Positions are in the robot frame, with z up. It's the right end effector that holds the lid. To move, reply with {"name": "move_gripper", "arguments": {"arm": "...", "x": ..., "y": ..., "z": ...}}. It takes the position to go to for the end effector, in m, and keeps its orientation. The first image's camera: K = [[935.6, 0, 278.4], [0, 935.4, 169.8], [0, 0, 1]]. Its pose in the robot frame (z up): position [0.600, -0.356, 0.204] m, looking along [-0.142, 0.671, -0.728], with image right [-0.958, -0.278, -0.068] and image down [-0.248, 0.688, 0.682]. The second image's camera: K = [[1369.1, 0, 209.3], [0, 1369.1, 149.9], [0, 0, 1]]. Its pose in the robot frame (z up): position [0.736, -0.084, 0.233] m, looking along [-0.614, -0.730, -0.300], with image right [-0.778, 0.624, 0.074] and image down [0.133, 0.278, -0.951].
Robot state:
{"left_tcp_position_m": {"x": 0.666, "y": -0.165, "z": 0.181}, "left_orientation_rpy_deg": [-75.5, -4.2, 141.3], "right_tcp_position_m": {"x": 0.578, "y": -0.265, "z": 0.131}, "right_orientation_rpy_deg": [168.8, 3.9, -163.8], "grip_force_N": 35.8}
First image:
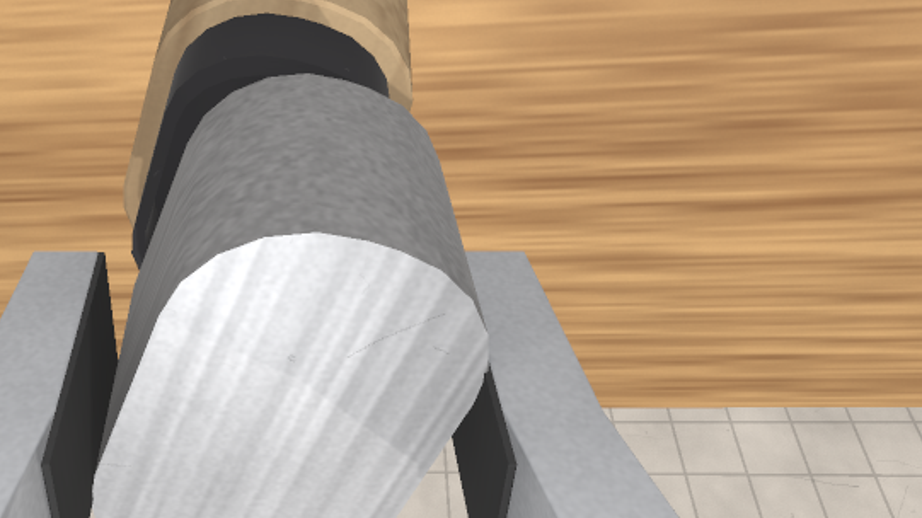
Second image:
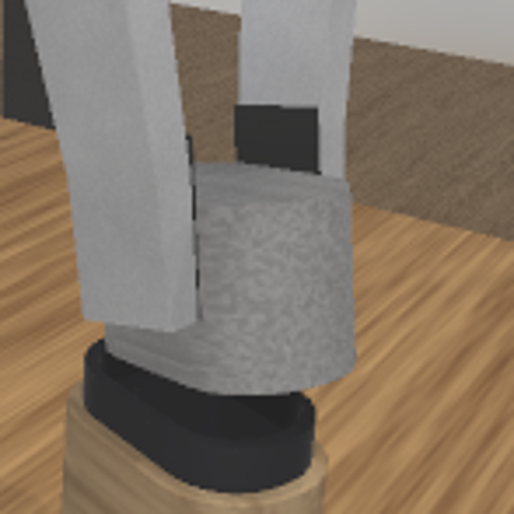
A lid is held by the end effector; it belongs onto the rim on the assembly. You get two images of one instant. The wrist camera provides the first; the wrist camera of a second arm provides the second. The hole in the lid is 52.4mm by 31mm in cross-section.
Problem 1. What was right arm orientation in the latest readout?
[168.8, 3.9, -163.8]
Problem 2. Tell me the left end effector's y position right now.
-0.165 m
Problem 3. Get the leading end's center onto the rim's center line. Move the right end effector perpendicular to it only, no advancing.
{"name": "move_gripper", "arguments": {"arm": "right", "x": 0.583, "y": -0.267, "z": 0.131}}
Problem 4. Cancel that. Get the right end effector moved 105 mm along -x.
{"name": "move_gripper", "arguments": {"arm": "right", "x": 0.473, "y": -0.265, "z": 0.131}}
